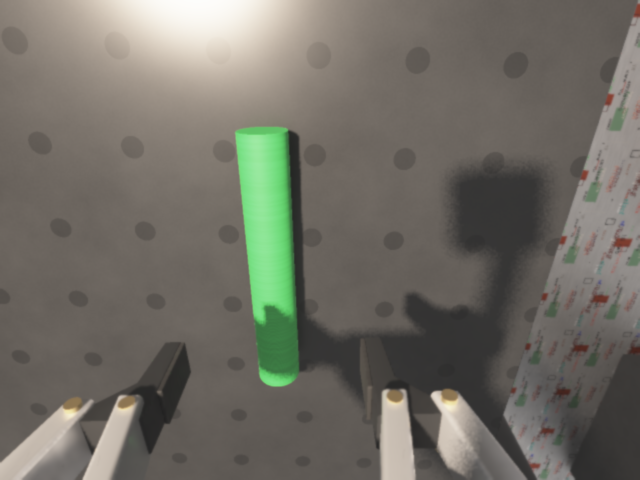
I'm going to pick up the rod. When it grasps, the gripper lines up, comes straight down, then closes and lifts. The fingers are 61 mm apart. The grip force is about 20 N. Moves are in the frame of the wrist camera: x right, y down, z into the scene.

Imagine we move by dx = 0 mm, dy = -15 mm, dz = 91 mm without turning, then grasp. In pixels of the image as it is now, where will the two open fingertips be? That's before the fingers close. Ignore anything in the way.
(240, 286) and (344, 283)

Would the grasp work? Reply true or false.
true

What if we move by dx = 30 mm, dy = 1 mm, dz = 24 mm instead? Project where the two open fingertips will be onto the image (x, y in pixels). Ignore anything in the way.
(280, 343) and (426, 339)

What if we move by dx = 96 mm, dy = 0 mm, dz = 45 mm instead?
(425, 328) and (555, 325)

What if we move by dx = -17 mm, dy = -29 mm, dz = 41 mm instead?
(181, 267) and (314, 264)

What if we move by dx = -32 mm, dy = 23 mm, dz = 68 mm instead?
(170, 362) and (285, 359)
